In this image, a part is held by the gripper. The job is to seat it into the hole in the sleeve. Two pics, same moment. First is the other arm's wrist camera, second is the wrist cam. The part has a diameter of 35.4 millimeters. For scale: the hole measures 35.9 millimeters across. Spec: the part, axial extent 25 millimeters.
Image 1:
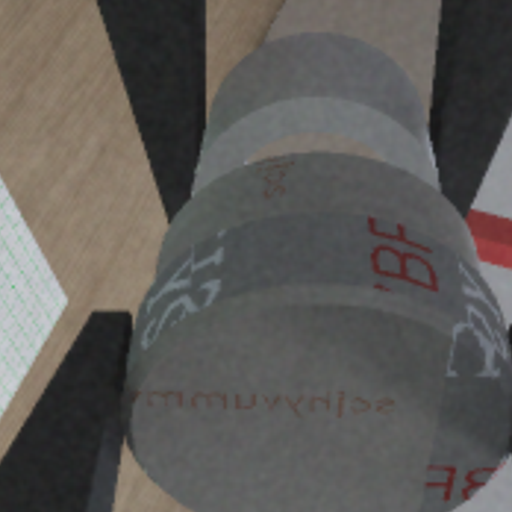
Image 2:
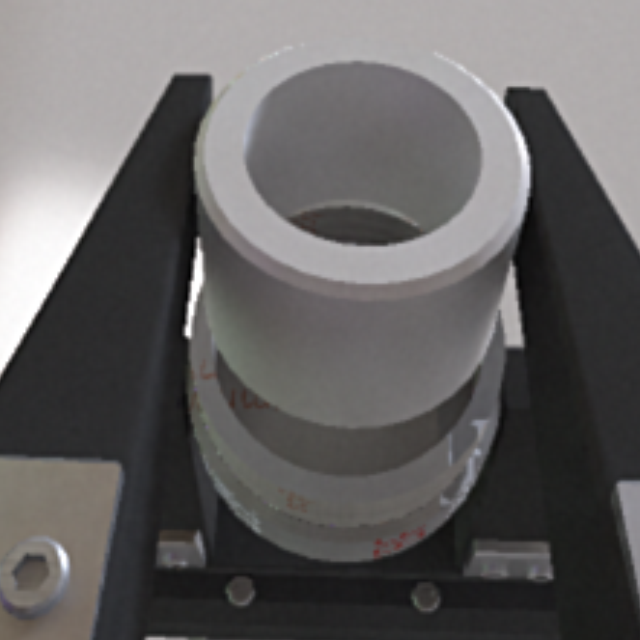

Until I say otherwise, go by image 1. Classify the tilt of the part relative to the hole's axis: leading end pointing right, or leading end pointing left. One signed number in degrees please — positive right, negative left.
-1
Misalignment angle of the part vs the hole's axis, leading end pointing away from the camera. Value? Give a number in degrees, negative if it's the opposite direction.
-9
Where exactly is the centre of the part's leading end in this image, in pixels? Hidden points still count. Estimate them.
(315, 212)
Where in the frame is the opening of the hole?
(316, 281)
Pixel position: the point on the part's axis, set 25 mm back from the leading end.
(315, 134)
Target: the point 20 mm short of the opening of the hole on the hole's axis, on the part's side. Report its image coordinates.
(315, 186)
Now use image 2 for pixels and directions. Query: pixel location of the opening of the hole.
(347, 328)
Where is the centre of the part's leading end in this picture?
(350, 283)
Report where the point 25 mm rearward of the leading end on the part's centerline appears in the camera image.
(362, 147)
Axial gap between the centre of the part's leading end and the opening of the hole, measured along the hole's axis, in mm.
14.0 mm
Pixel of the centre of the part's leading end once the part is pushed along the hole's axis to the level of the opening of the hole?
(347, 329)
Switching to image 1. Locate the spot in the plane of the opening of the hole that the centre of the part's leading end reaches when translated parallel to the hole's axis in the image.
(316, 280)
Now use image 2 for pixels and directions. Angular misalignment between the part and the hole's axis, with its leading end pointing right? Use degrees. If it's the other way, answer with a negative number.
-1
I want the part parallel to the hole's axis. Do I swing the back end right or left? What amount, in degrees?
left, 1 degree
